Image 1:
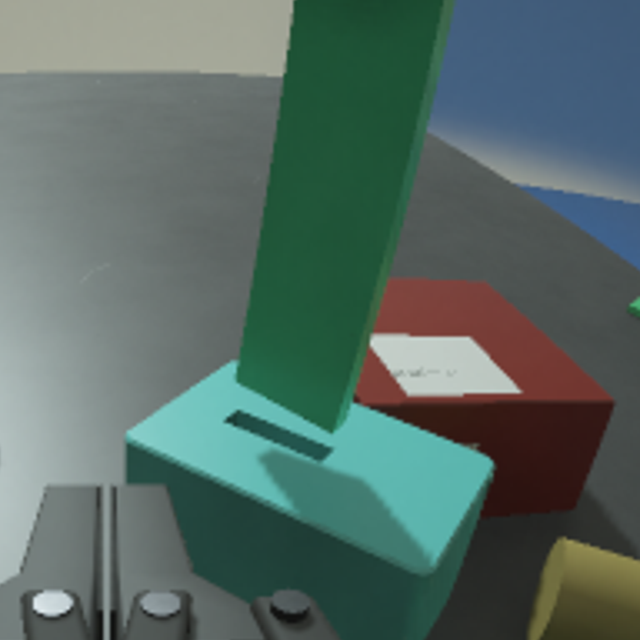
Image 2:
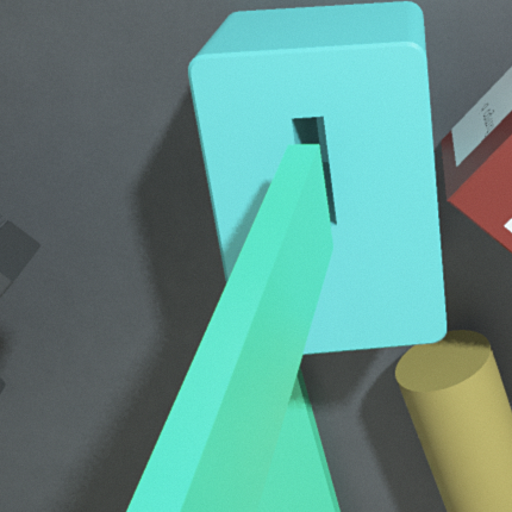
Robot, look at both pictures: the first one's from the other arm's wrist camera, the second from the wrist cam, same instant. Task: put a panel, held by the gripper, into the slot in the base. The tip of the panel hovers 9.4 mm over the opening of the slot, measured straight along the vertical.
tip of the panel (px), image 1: x=289, y=401
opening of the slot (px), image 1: x=278, y=434
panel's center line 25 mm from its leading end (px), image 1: x=312, y=305
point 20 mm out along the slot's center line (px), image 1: x=289, y=355
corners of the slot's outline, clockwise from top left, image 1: x=222, y=421, x=237, y=409, x=335, y=449, x=321, y=462
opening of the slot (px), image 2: x=314, y=173
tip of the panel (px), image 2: x=311, y=197
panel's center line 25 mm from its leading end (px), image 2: x=286, y=268
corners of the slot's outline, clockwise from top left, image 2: x=291, y=118, x=323, y=116, x=337, y=225, x=306, y=227
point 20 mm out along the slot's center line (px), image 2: x=305, y=211
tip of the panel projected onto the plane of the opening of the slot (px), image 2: x=316, y=180
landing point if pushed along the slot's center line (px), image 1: x=284, y=437
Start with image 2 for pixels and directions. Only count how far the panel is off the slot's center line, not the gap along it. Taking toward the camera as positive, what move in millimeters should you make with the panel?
1.5 mm
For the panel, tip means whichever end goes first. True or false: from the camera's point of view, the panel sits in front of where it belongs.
False
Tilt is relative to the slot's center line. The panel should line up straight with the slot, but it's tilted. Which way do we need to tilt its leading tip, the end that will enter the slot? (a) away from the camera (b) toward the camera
a
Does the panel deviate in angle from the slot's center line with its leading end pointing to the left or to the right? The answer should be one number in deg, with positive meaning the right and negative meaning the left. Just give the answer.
+3
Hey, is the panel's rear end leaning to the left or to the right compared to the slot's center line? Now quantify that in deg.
3 degrees left
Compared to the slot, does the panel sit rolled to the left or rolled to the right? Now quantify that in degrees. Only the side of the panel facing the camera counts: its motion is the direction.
1 degree right
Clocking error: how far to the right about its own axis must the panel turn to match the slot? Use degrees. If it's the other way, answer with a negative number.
-1
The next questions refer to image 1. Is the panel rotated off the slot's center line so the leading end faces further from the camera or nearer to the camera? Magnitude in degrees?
9 degrees further
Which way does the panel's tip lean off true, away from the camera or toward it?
Away
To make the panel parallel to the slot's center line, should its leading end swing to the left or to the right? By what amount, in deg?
4 degrees right
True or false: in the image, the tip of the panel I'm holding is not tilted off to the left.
False
